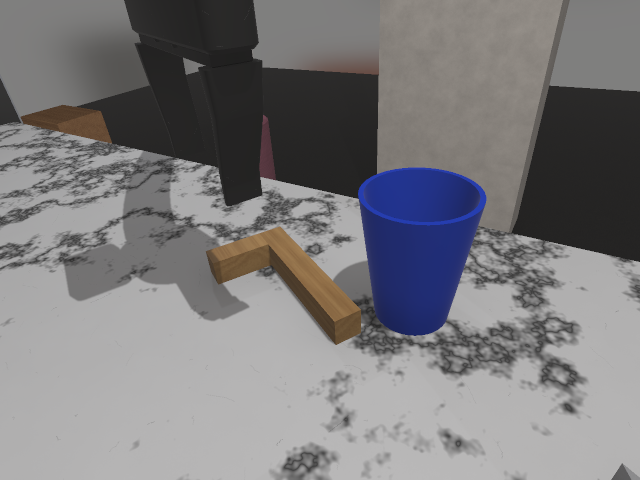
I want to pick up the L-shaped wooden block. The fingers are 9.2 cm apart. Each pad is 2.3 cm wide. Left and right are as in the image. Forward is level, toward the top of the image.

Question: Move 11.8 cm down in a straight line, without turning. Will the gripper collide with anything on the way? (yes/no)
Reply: yes
